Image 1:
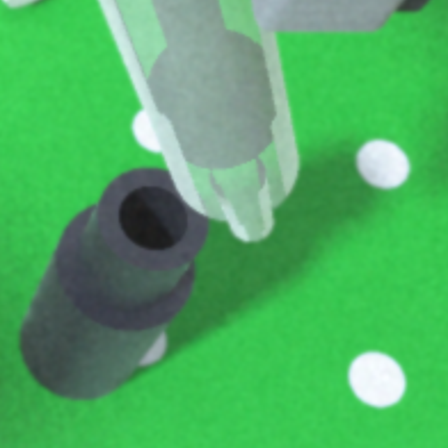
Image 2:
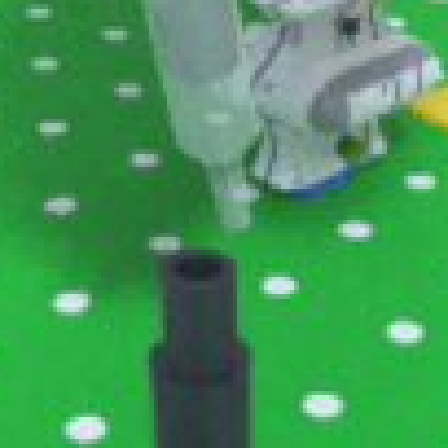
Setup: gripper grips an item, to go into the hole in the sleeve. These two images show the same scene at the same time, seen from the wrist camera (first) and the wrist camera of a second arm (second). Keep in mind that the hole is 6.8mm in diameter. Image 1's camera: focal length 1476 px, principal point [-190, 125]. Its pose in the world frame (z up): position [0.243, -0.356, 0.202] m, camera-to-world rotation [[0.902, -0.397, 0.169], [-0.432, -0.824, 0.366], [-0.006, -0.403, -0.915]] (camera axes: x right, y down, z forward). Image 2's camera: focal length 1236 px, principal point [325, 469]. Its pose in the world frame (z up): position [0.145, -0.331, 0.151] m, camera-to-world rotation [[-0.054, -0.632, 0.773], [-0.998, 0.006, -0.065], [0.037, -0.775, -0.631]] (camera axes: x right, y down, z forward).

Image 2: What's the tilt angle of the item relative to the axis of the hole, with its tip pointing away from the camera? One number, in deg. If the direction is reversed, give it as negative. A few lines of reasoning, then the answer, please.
If it were straight, the item would be seen about 62° from end-on
It's seen about 44° from end-on
Its top leans 62 - 44 = 18° nearer to the camera, so its tip points further from the camera
Answer: 18
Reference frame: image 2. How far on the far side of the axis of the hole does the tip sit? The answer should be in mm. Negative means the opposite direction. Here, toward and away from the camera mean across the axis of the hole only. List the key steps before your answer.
Image 2: tip at [236, 220], hole at [197, 268]
Image 1: tip at [251, 222], hole at [153, 218]
Let g be the gap along the axis, d the offset away from image 2's camera, and s the offset to the right in image 2
s ≈ 5.5 mm
In image 2 it looks 6.5 mm out along the axis: 0.87 g + 0.5 d - 0.01 s = 6.5
In image 1 it looks 4.4 mm out along the axis: 0.4 g + 0.79 d - 0.45 s = 4.4
Solving: g = 3.6 mm, d = 6.9 mm
Answer: 6.9
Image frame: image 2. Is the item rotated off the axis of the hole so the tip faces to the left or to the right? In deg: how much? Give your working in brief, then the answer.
Tip at [236, 220]
30 mm back along its center line: [199, 45]
If it were straight, that would be at [234, 3]
The difference has a component of 36.0 px to the left
At about 8.23 px/mm, that's 36.0 / 8.23 = 4.4 mm
Its top leans asin(4.4 / 30) = 8° that way, so its tip points to the right
Answer: 8 degrees right
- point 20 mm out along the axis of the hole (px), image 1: [200, 138]
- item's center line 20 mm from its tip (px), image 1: [229, 149]
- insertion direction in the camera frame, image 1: [0.01, 0.40, 0.92]
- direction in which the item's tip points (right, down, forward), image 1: [0.35, 0.37, 0.86]
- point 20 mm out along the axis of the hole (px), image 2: [193, 129]
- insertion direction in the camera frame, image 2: [-0.04, 0.77, 0.63]
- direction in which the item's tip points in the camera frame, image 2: [0.09, 0.53, 0.85]
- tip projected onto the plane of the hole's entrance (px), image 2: [236, 243]
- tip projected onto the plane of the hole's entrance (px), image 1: [241, 234]
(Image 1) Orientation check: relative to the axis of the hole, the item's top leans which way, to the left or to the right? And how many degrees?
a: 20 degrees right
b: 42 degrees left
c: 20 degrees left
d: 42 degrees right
c
